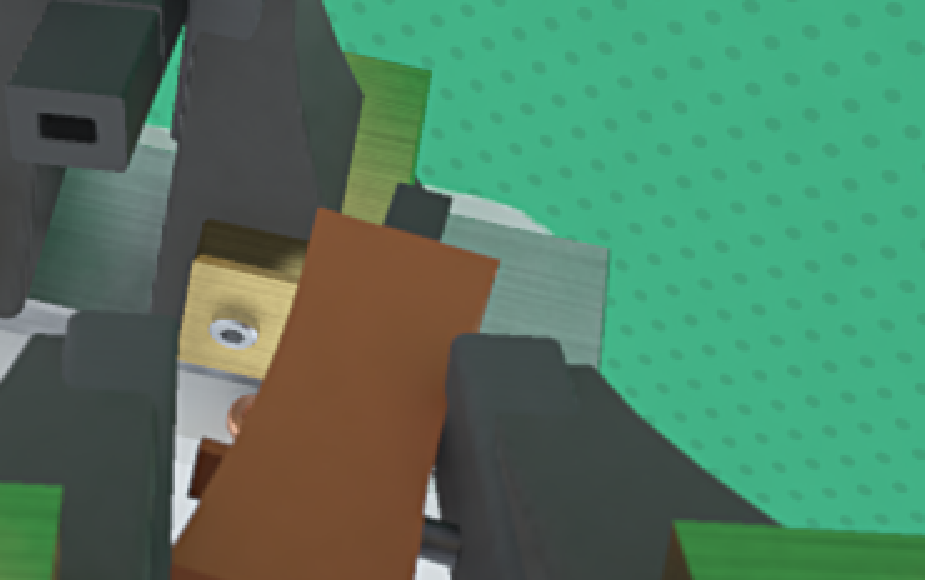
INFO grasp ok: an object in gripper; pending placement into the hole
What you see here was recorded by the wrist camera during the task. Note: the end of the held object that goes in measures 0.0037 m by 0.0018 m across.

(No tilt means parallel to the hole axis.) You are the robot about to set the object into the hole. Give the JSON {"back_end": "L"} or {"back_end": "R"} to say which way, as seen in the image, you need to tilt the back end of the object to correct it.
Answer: {"back_end": "R"}

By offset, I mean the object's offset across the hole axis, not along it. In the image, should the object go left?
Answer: Yes

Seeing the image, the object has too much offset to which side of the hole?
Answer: The right

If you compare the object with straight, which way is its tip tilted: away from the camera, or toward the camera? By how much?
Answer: Away from the camera, 10 degrees

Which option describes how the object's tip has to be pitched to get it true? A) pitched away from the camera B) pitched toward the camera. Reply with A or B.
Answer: B

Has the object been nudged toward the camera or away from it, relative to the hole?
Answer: Toward it

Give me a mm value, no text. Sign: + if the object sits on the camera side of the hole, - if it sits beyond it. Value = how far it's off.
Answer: 10.6

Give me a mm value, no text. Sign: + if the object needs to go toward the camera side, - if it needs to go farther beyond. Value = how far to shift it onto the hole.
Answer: -10.6

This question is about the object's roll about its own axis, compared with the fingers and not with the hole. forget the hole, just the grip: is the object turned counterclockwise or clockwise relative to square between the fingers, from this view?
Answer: clockwise

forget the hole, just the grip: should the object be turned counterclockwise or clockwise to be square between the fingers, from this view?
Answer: counterclockwise

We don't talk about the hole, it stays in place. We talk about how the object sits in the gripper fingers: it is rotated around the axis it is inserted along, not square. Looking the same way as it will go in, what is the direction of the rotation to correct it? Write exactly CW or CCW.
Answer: CCW

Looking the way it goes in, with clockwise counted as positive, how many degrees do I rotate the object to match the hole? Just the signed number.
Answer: -9
